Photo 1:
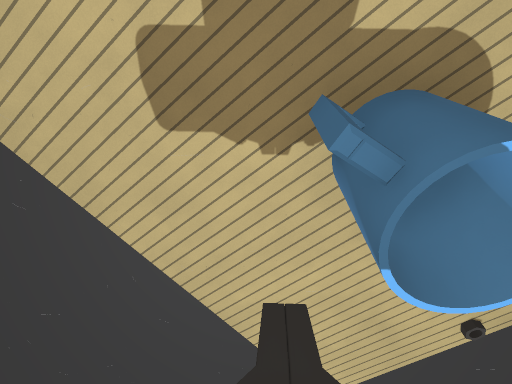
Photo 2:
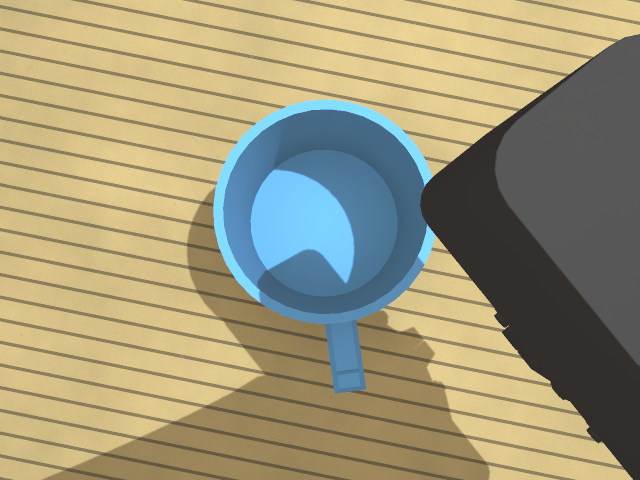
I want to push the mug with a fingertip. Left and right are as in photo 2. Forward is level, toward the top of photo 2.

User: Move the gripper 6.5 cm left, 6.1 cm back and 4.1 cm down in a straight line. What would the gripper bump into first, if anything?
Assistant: Nothing
